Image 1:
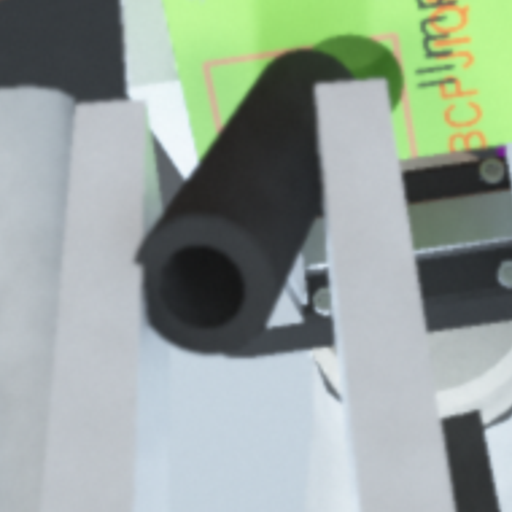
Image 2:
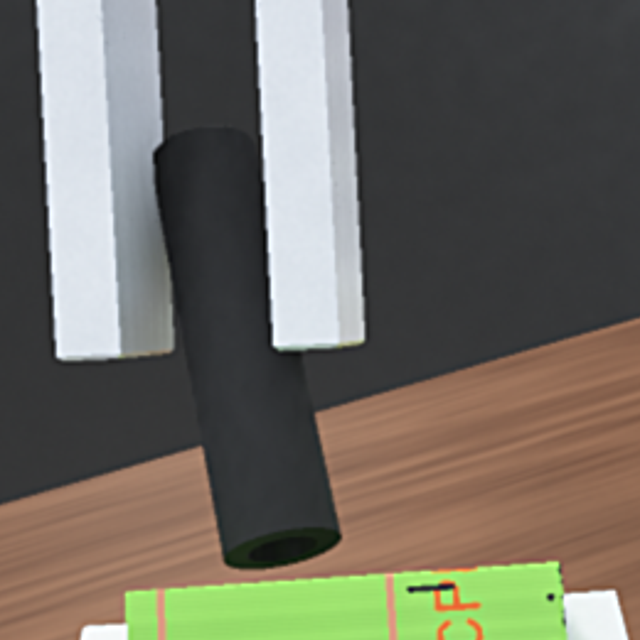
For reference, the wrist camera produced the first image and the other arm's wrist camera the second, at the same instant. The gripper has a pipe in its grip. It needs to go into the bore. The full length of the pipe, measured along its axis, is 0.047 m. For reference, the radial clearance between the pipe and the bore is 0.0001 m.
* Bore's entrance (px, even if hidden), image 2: (330, 582)
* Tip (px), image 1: (307, 102)
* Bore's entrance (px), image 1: (348, 83)
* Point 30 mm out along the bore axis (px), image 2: (313, 286)
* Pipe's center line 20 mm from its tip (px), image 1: (270, 167)
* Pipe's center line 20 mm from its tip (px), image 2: (246, 369)
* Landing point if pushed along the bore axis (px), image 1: (307, 85)
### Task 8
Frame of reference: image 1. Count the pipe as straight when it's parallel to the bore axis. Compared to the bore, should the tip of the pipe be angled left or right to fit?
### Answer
Left.
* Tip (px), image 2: (282, 549)
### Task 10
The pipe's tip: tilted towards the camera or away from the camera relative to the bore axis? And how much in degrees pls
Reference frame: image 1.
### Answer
12° away
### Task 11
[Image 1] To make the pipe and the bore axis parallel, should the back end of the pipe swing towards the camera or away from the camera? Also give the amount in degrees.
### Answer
12° away
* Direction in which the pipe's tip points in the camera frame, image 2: [0.22, 0.89, -0.40]
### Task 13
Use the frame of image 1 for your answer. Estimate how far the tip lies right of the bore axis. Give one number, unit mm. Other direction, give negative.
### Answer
-4.6
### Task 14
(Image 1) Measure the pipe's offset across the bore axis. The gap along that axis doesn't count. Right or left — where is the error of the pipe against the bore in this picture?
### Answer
Left
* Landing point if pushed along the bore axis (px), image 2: (284, 585)
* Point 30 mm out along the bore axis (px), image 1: (361, 244)
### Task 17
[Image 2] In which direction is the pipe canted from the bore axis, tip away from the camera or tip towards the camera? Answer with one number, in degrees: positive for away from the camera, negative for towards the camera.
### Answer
-14
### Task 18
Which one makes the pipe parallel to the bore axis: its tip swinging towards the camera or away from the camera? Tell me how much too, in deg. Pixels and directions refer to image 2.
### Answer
14° away
